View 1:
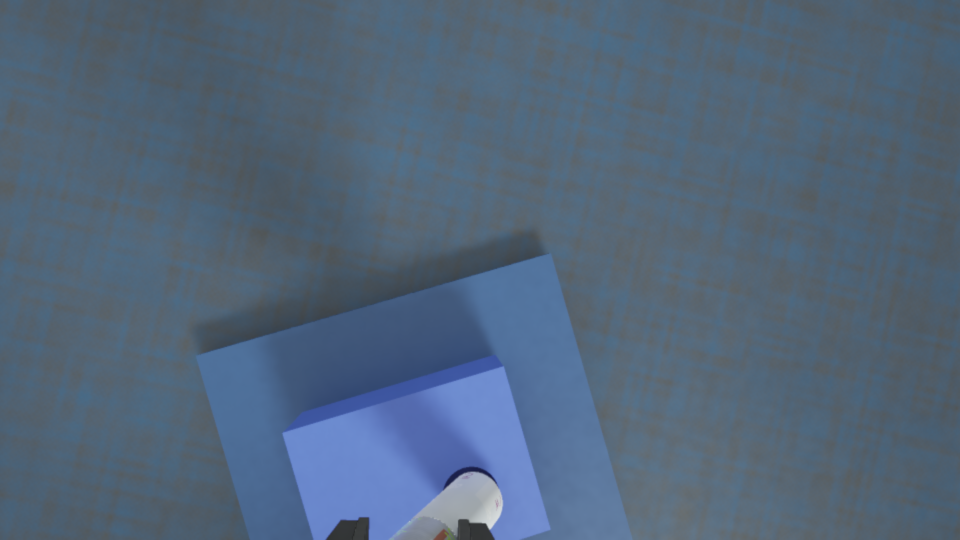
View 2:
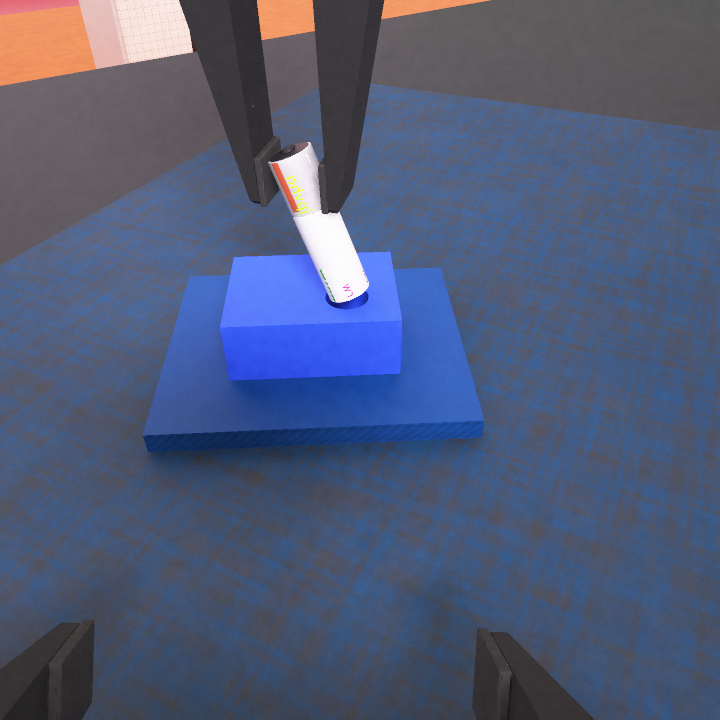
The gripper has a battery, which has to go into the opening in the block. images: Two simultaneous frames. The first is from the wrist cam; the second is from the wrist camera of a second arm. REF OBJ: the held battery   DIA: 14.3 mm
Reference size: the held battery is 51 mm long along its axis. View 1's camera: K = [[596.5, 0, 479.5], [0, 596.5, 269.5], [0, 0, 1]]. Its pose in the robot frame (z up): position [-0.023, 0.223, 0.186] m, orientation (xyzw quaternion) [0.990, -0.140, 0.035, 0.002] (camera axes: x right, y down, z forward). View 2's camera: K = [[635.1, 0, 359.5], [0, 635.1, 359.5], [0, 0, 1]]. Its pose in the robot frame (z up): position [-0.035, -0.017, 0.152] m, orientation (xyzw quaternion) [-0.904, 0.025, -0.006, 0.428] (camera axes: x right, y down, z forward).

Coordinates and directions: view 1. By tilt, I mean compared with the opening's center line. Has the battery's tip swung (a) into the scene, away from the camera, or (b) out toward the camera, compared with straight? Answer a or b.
a

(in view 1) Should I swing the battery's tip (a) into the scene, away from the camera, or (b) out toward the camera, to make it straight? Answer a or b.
b

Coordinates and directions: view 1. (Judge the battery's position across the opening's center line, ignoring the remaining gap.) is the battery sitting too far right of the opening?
yes

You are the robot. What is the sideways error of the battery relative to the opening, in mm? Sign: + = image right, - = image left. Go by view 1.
+1.1 mm

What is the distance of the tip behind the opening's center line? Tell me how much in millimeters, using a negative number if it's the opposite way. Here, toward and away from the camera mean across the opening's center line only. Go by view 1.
+0.5

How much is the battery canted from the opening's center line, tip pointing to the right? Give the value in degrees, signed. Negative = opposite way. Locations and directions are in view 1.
+20.9

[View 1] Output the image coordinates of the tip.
(475,499)

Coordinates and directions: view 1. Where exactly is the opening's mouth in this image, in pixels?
(471,495)

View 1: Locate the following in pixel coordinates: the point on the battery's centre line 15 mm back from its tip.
(456,521)

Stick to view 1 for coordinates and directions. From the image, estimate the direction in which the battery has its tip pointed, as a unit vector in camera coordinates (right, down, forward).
[0.30, 0.03, 0.95]

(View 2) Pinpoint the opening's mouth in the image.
(346,296)

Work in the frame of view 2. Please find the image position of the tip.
(349,291)

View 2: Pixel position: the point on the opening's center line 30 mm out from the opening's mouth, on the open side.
(344,216)

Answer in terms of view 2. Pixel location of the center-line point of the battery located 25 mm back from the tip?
(321,225)

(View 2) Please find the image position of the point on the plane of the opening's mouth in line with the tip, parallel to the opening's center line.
(349,297)

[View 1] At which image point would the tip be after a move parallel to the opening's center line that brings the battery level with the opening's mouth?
(475,496)

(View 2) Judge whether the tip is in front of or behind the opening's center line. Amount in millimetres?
In front, 0.6 mm
